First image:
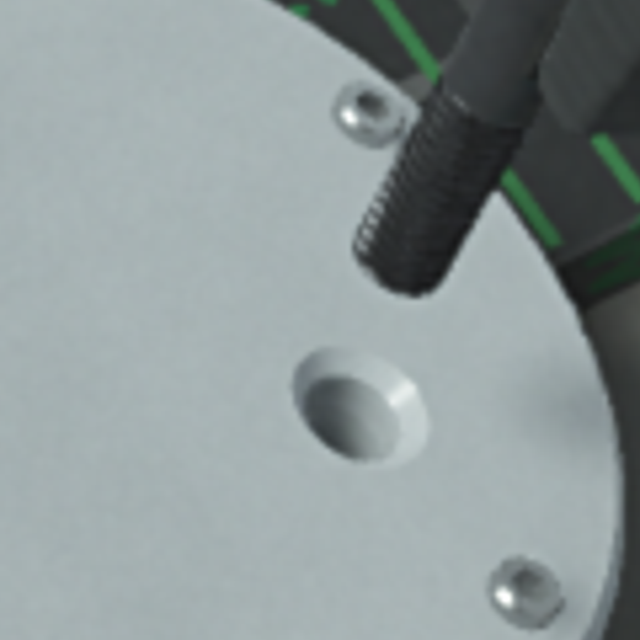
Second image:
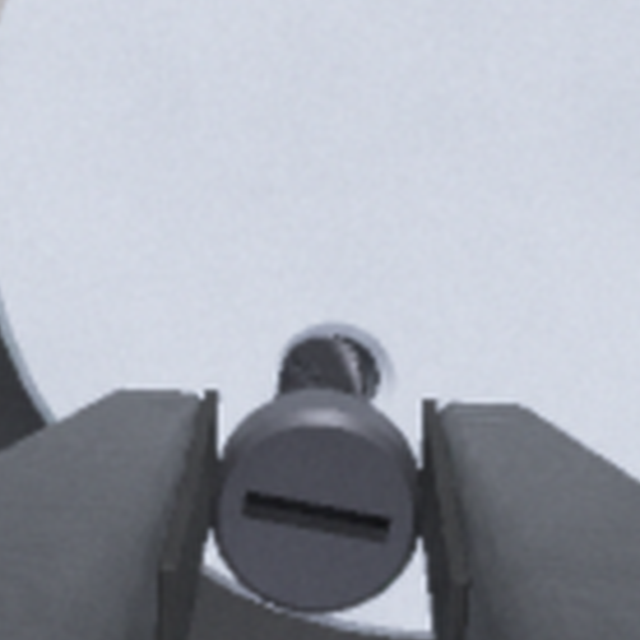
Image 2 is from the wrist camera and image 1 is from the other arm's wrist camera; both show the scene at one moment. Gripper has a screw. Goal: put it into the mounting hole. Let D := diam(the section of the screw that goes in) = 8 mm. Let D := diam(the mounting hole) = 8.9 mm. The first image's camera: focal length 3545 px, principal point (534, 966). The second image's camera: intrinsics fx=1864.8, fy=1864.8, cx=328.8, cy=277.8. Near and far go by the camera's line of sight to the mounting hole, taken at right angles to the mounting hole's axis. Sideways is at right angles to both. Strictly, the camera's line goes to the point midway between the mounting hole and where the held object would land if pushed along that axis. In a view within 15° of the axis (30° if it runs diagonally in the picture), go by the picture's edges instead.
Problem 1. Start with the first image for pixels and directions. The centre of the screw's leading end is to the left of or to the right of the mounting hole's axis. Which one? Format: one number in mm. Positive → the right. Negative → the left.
-3.8

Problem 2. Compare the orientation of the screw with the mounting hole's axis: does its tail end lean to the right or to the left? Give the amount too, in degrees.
3° left

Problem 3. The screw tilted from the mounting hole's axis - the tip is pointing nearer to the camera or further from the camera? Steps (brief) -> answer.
Tip at (397, 262)
20 mm back along its center line: (499, 75)
If it were straight, that would be at (507, 90)
The difference has a component of 8.8 px further from the camera
At about 8.72 px/mm, that's 8.8 / 8.72 = 1.0 mm
Its tail end leans asin(1.0 / 20) = 3° that way, so its tip points nearer to the camera
=> nearer

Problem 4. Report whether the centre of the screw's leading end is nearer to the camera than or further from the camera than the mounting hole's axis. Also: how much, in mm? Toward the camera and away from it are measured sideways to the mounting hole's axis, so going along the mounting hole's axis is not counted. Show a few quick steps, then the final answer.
The first image: tip at (397, 262), mounting hole at (360, 406)
The second image: tip at (322, 376), mounting hole at (334, 382)
Let g be the gap along the axis, d the offset away from the first image's camera, and s the offset to the right in the first image
s ≈ -3.8 mm
In the first image it looks 10.8 mm out along the axis: 0.71 g + 0.7 d + 0.01 s = 10.8
In the second image it looks -1.2 mm across the axis (right is positive): 0.81 d - 0.58 s = -1.2
Solving: g = 19.4 mm, d = -4.2 mm
=> 4.2 mm nearer
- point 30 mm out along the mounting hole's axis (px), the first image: (516, 171)
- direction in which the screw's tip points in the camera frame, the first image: [-0.41, 0.54, 0.74]
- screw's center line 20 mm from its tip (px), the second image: (319, 442)
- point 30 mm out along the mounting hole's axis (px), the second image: (306, 473)
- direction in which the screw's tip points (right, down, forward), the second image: [0.01, -0.21, 0.98]
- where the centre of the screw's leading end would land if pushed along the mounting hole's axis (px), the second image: (338, 326)
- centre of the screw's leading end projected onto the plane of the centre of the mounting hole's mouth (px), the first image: (301, 410)

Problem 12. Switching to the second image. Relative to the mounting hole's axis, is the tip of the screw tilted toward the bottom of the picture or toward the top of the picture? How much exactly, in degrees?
0°
